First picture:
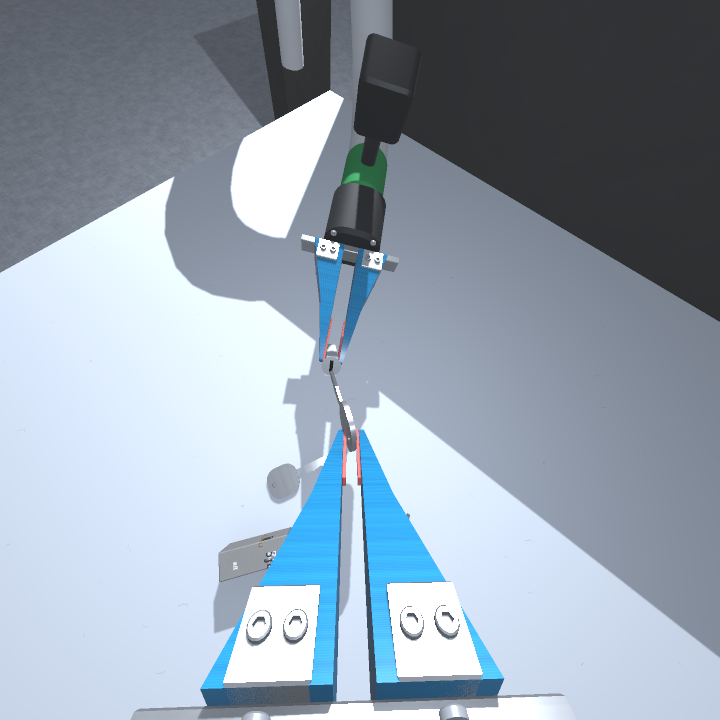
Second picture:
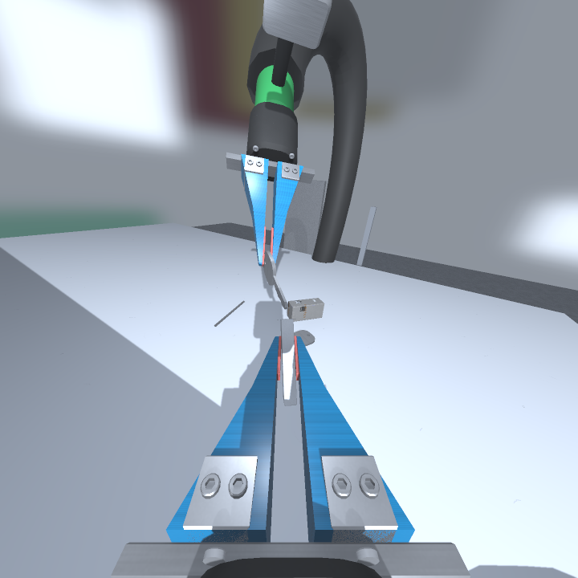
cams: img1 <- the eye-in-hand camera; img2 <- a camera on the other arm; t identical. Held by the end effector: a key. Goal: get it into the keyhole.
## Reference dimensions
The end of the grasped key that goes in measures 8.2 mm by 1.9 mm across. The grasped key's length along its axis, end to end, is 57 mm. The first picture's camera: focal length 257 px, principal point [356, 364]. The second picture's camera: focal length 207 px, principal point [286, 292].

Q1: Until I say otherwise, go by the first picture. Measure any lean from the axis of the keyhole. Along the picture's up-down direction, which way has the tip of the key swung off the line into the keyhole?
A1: Upward
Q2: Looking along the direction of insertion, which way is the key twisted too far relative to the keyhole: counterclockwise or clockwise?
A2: counterclockwise
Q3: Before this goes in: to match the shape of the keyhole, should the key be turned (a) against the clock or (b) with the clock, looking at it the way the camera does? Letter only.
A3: b
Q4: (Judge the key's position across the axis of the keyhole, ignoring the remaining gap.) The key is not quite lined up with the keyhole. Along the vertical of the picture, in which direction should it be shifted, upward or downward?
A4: Upward
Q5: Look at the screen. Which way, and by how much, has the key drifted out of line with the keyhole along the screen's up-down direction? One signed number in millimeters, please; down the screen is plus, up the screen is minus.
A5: +2.1 mm
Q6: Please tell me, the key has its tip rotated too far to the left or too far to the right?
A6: Too far to the left.
